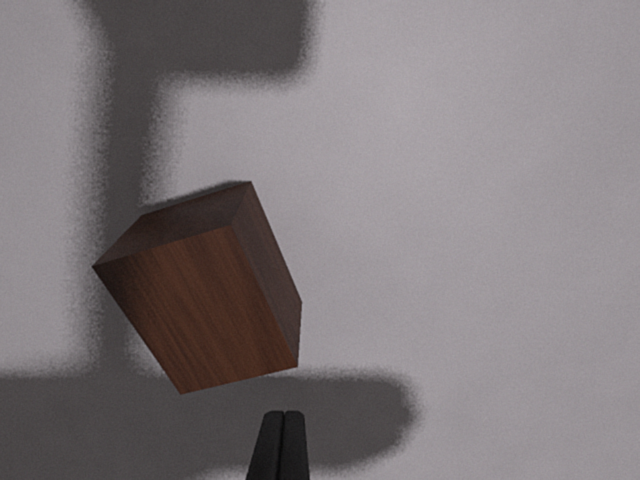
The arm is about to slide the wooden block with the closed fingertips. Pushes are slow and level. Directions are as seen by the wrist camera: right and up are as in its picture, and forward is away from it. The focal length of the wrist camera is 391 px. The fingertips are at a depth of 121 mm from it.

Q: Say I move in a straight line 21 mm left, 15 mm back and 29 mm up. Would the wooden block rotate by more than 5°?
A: Yes
